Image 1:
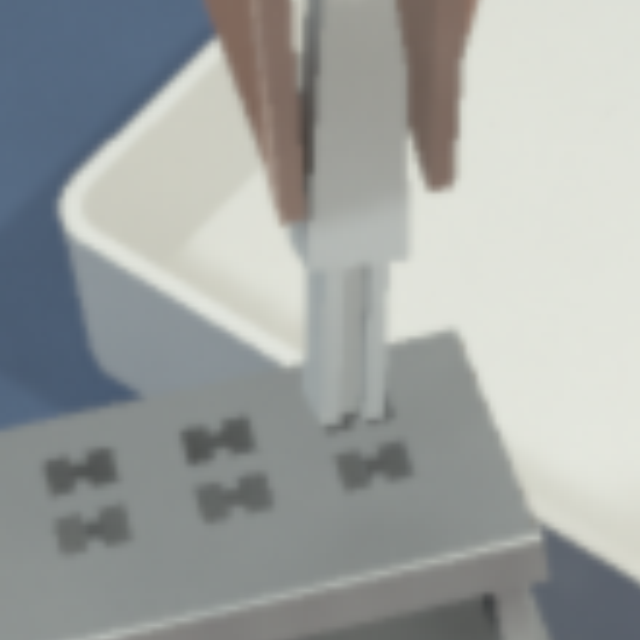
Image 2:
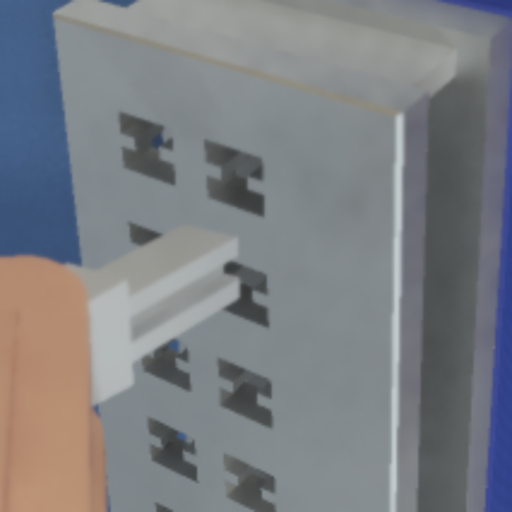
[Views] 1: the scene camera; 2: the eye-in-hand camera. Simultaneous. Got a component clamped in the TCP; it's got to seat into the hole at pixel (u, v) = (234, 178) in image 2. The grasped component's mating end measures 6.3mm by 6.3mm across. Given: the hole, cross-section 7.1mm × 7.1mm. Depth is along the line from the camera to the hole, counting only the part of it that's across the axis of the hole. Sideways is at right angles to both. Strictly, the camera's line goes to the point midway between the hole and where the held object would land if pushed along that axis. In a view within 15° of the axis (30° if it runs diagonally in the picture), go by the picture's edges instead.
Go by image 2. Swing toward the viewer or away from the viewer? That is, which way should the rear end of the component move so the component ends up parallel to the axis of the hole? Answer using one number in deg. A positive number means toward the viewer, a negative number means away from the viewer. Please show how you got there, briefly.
If it were straight, the component would be seen about 50° from end-on
It's seen about 42° from end-on
Its rear end leans 50 - 42 = 8° toward the viewer, so its tip points away from the viewer
So: -8
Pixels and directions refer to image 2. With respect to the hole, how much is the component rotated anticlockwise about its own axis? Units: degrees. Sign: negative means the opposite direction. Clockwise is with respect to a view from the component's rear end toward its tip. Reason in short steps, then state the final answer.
Across its tip, its midline runs from [212, 229] to [214, 289]
Matched to the hole, that would run from [215, 230] to [211, 288]
So it's rolled about 7° anticlockwise
So: 7
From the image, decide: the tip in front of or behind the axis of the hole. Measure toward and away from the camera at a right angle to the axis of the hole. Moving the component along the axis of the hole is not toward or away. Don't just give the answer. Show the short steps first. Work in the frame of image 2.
Image 2: tip at [213, 259], hole at [234, 178]
Image 1: tip at [343, 406], hole at [374, 465]
Let g be the gap along the axis, d the offset away from image 2's camera, and s the offset downward in image 2
s ≈ 4.9 mm
In image 2 it looks 6.5 mm out along the axis: 0.73 g + 0.68 d - 0.02 s = 6.5
In image 1 it looks -1.9 mm across the axis (right is positive): -0.79 d - 0.61 s = -1.9
Solving: g = 10.3 mm, d = -1.4 mm
So: In front
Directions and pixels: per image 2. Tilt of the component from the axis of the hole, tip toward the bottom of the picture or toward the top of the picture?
Down
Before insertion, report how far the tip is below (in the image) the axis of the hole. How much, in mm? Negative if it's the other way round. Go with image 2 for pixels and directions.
4.9
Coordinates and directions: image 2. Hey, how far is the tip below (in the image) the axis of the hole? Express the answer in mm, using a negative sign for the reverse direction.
4.9
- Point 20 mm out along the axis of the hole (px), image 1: [342, 292]
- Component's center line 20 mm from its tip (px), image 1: [348, 221]
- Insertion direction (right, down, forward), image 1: [0.14, 0.85, 0.51]
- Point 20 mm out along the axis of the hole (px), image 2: [110, 275]
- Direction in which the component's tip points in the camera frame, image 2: [0.65, -0.28, 0.71]
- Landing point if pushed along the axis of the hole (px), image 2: [272, 210]
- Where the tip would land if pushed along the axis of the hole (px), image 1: [359, 494]
